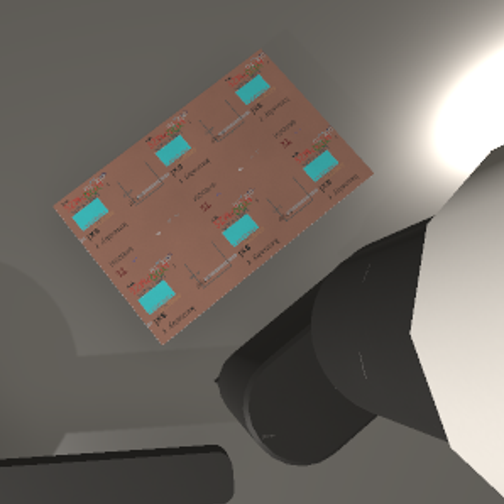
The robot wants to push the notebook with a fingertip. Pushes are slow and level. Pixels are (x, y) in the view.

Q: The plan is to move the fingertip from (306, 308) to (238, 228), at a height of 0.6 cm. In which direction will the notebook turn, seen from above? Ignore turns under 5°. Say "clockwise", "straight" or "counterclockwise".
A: straight
